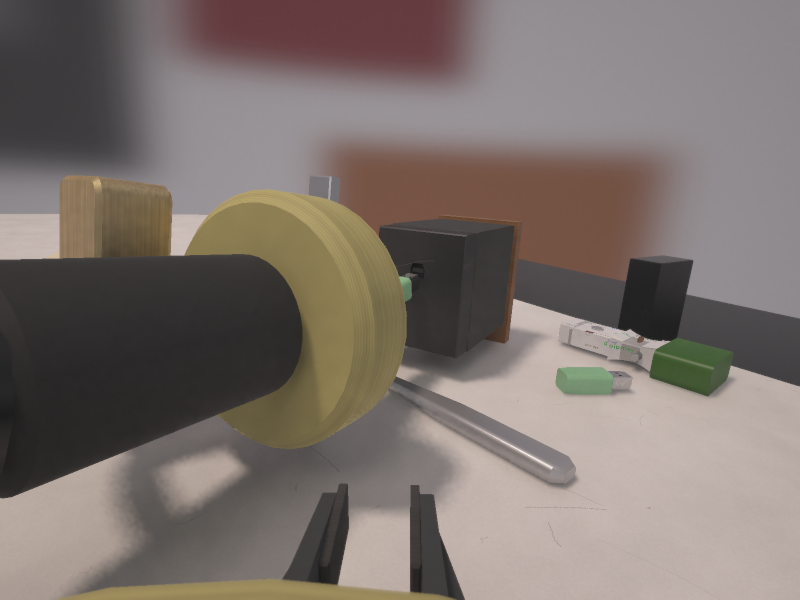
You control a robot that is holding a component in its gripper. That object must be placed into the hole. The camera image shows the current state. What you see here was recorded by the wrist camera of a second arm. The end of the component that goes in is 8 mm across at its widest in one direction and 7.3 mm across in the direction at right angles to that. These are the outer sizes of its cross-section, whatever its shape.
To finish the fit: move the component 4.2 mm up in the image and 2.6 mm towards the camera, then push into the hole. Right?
No. Tilt the component's tail end 6.2° up in the image and 5.0° towards the camera, pivoting on its tip. Then make that move, and slide it straight in.
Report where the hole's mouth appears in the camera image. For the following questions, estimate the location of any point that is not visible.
(417, 270)
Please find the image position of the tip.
(413, 280)
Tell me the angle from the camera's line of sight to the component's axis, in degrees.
35.4
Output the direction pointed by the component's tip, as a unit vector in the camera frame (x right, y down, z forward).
[0.53, -0.31, 0.79]
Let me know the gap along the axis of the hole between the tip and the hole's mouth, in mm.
2.8
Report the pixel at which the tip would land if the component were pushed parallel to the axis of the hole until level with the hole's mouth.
(415, 279)
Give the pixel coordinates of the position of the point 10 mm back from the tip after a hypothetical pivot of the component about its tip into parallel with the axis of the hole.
(403, 283)
